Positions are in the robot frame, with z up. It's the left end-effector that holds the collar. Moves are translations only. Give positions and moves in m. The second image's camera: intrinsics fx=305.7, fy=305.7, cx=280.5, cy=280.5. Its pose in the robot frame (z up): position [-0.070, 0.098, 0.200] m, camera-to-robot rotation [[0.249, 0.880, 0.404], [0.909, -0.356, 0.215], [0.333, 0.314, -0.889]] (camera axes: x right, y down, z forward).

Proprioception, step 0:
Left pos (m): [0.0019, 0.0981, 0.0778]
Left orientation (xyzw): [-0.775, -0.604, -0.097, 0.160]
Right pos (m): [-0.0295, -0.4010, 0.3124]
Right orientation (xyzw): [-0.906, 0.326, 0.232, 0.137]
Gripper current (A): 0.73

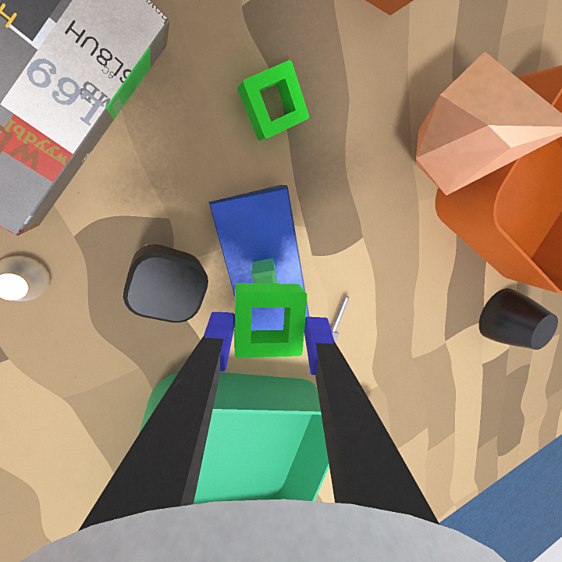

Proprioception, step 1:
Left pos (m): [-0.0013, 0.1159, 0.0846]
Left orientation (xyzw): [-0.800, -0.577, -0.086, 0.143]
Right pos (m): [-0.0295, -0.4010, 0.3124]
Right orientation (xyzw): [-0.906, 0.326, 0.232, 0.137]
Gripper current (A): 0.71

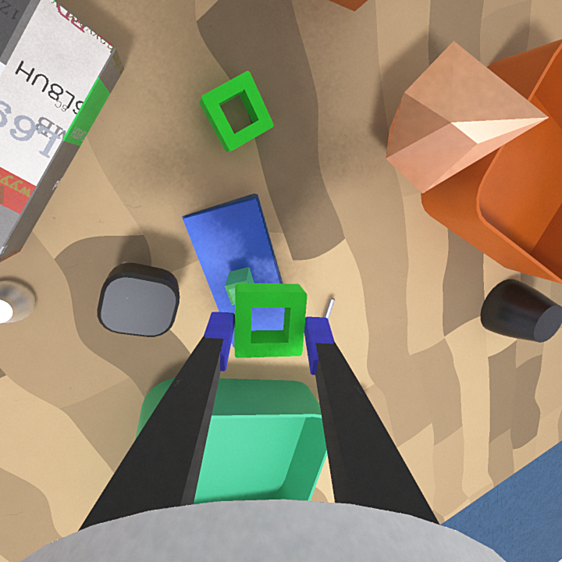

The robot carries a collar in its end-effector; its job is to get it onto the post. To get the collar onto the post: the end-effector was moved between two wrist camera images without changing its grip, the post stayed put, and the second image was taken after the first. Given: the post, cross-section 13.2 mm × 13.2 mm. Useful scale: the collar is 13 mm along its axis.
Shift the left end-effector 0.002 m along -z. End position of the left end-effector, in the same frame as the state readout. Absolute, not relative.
[-0.0013, 0.1159, 0.0826]
